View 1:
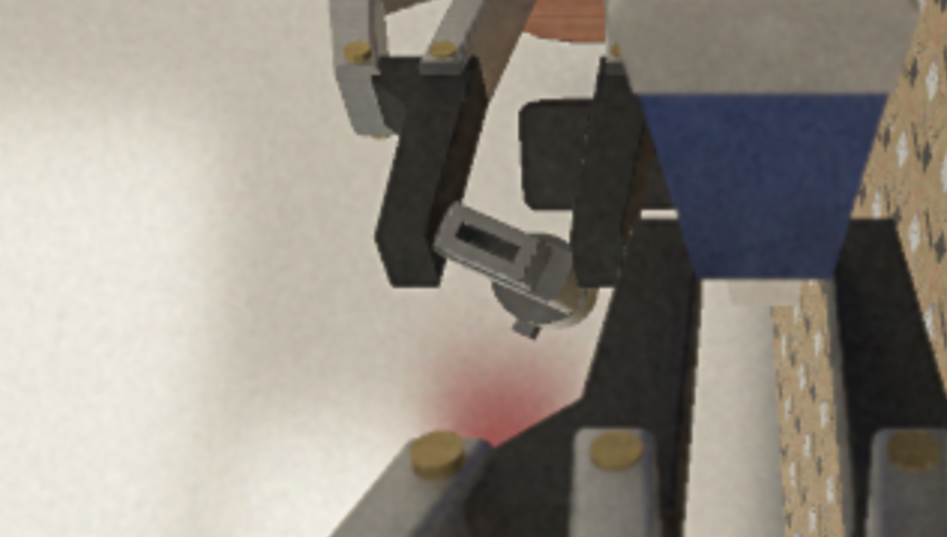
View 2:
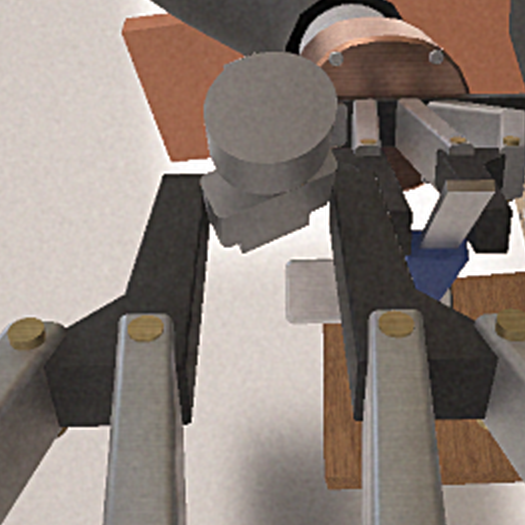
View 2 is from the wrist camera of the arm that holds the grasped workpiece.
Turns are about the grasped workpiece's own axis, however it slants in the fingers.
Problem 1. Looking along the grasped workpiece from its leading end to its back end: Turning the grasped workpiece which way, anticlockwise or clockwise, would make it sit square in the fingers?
Anticlockwise
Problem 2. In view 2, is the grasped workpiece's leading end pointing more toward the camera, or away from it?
Away
